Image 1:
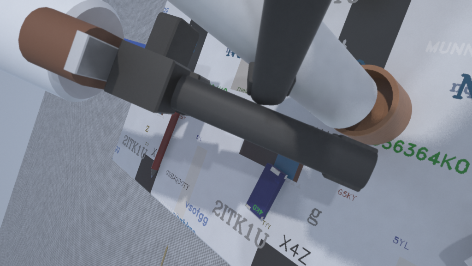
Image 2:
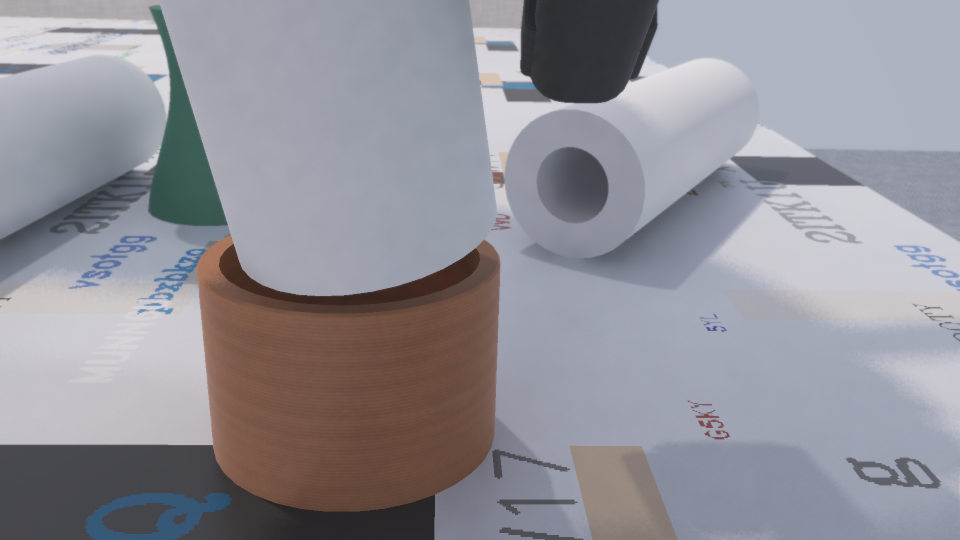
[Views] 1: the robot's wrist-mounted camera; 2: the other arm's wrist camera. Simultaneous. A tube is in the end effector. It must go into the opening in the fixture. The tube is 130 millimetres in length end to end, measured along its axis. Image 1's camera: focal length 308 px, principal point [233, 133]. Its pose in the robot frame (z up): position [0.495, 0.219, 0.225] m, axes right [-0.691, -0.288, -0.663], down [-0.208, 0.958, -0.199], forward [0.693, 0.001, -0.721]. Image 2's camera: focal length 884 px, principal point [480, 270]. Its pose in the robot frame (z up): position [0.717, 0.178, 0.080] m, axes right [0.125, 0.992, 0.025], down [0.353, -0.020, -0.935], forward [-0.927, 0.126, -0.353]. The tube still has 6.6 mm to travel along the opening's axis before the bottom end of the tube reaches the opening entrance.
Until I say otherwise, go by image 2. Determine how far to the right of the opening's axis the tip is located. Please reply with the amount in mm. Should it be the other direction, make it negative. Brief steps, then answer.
Tip at [368, 225], opening at [352, 255]
Gap along the axis ≈ 6.6 mm
Pushed straight in, it lands at [369, 265]
Its miss has a component of 16.9 px to the right
Scale that way ≈ 6.38 px/mm
Offset = 16.9 / 6.38 = 2.6 mm
=> 2.6
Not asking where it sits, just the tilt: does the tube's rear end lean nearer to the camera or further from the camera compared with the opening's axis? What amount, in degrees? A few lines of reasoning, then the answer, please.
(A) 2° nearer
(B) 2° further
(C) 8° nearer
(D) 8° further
If it were straight, the tube would be seen about 72° from end-on
It's seen about 64° from end-on
Its rear end leans 72 - 64 = 8° nearer to the camera, so its tip points further from the camera
=> C
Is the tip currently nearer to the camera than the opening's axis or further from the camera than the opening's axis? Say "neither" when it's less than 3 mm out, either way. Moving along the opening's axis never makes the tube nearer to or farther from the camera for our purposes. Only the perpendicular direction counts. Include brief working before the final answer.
Image 2: tip at [368, 225], opening at [352, 255]
Image 1: tip at [345, 100], opening at [358, 99]
Let g be the gap along the axis, d the offset away from image 2's camera, and s the offset to the right in image 2
s ≈ 2.7 mm
In image 2 it looks 4.5 mm out along the axis: 0.94 g + 0.34 d = 4.5
In image 1 it looks 5.9 mm out along the axis: 0.45 g - 0.79 d - 0.41 s = 5.9
Solving: g = 6.6 mm, d = -5.1 mm
=> nearer
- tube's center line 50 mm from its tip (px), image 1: [301, 58]
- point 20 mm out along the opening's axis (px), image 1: [345, 90]
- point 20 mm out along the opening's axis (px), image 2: [348, 131]
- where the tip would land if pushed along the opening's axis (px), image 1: [349, 102]
